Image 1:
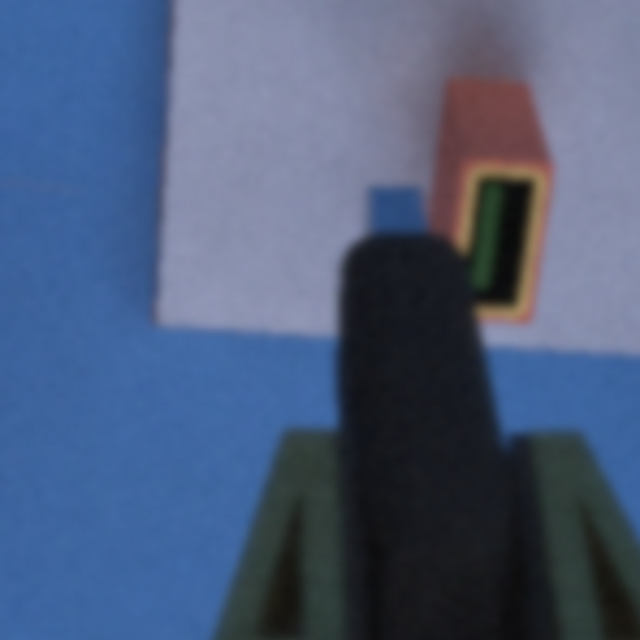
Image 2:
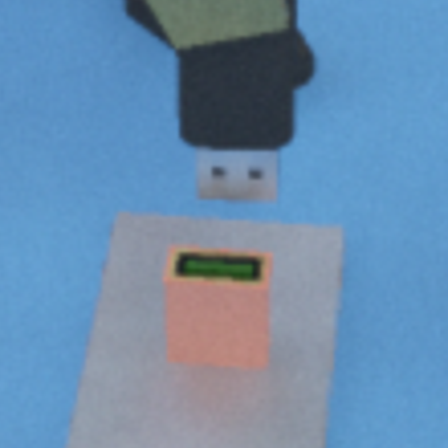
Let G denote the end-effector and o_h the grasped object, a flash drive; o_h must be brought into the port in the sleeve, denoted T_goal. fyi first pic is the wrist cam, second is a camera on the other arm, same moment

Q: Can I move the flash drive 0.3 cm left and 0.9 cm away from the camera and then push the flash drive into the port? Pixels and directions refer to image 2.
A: Not yet. That move goes the wrong way. Roll the flash drive 3° clockwise, as seen from its rear end. Shift the flash drive 0.3 cm left and 0.9 cm towards the camera. Then guide it straight in.
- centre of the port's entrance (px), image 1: (498, 243)
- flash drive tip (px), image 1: (390, 251)
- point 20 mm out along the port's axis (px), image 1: (526, 366)
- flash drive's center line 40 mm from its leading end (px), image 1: (429, 544)
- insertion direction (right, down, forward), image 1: [0.03, -0.46, 0.89]
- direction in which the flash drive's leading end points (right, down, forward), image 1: [0.03, -0.46, 0.89]
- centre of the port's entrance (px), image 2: (218, 267)
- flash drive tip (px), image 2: (237, 191)
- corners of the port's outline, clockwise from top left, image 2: (177, 252), (262, 258), (259, 282), (173, 276)
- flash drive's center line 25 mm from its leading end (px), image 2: (236, 58)
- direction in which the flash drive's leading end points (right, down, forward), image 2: [0.04, 0.76, 0.65]
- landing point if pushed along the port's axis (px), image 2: (237, 222)
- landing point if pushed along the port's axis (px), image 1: (386, 216)
